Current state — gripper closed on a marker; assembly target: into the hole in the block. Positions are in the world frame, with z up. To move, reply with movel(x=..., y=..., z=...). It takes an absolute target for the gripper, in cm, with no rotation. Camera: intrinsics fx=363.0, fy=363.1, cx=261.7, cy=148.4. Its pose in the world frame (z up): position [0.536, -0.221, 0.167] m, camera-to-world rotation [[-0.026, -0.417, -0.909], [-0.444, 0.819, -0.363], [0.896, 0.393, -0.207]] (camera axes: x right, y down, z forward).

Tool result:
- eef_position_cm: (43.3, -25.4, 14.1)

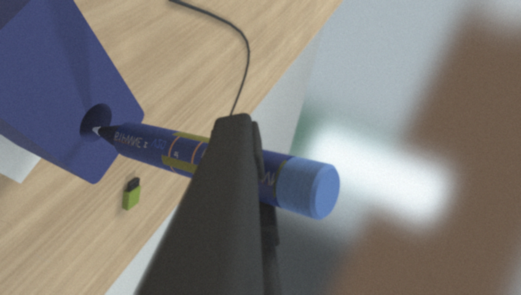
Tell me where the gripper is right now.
(43.3, -25.4, 14.1)

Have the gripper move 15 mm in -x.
movel(x=41.8, y=-25.4, z=14.1)

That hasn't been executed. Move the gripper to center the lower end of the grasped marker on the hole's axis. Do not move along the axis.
movel(x=43.2, y=-25.7, z=14.1)
